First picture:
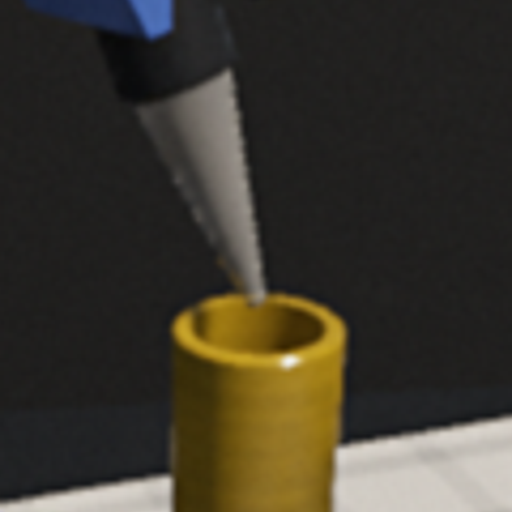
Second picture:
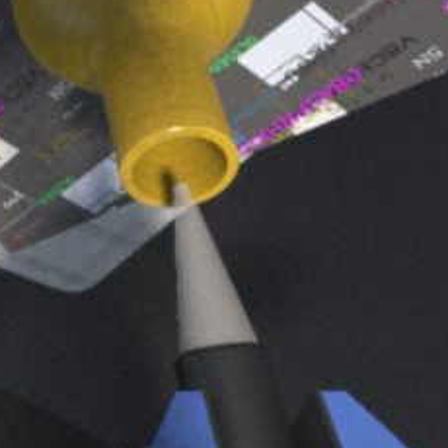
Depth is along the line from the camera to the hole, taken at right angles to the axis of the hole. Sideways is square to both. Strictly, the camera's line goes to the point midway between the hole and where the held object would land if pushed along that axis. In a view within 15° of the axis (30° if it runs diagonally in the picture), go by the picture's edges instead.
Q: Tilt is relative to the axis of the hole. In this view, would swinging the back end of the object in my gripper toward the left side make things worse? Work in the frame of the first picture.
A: Yes

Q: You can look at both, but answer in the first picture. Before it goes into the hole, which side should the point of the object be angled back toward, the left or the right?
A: It should be angled back toward the left.

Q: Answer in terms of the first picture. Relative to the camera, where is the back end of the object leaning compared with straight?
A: Away from the camera

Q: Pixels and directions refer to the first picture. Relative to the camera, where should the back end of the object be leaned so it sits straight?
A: Toward the camera
